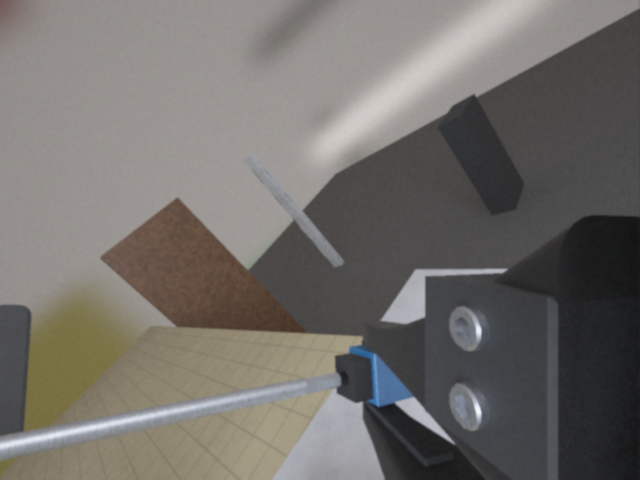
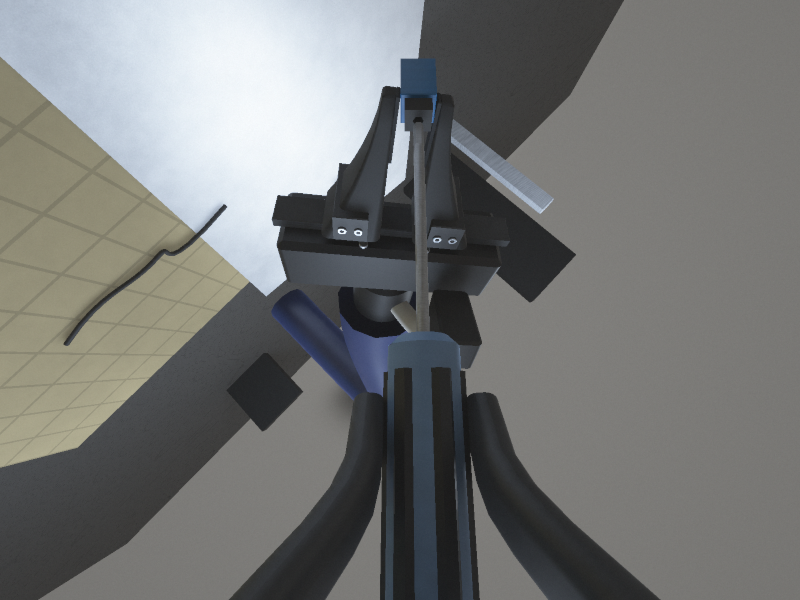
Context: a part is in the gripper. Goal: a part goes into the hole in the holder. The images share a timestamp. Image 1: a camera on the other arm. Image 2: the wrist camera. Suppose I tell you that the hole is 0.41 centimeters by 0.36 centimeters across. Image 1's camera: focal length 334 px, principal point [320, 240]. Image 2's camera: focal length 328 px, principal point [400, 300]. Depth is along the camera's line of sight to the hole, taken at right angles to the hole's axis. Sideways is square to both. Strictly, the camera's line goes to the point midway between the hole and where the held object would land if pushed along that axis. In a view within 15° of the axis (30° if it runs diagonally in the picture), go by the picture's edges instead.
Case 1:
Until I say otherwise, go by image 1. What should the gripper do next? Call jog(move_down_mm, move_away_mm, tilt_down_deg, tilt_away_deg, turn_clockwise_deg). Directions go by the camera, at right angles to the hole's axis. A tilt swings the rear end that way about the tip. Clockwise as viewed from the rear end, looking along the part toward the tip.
jog(0.0, 0.0, 0, 0, 0)
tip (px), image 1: [338, 379]
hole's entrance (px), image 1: [344, 378]
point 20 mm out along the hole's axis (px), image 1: [273, 392]
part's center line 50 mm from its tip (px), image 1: [116, 424]
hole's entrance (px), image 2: [418, 121]
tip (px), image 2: [418, 125]
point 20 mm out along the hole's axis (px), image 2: [419, 164]
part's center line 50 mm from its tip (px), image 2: [421, 246]
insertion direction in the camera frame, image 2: [0.00, -0.95, 0.33]
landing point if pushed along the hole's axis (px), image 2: [418, 121]
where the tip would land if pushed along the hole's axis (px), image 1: [344, 378]
